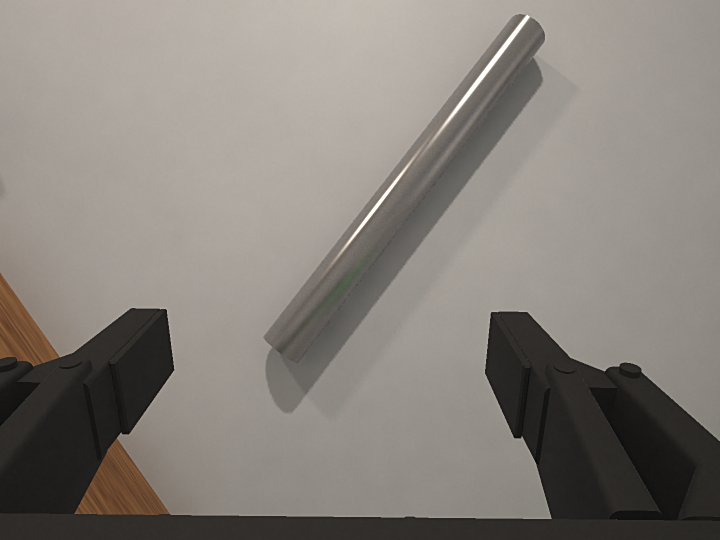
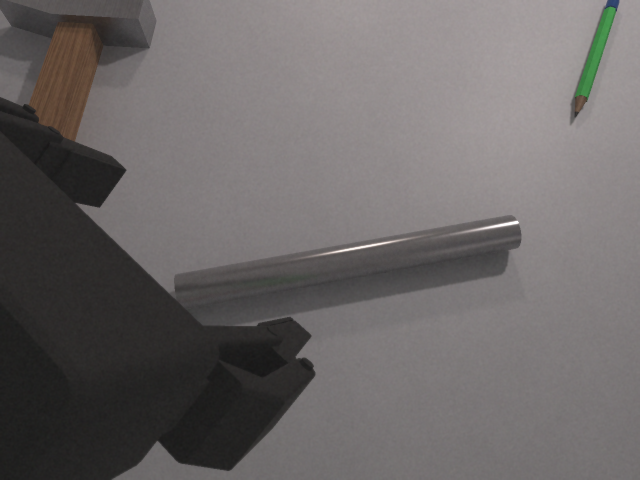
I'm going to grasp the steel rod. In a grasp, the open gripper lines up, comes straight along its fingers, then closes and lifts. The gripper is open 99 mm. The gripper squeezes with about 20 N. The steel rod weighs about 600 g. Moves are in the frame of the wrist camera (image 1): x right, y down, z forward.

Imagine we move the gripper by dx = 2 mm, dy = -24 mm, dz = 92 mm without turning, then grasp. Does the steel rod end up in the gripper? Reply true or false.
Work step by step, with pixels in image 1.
Open fingertips: [244, 265] and [443, 267]
Their height above the table: 12 mm
Way in: clear.
The fingers overlap it by 16 mm from their tips.
They meet a corner or a slope.
That's too steep for friction to hold.
Answer: false

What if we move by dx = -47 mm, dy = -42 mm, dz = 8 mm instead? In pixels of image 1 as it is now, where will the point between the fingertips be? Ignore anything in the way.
[186, 209]

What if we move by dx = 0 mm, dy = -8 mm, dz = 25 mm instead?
[333, 309]
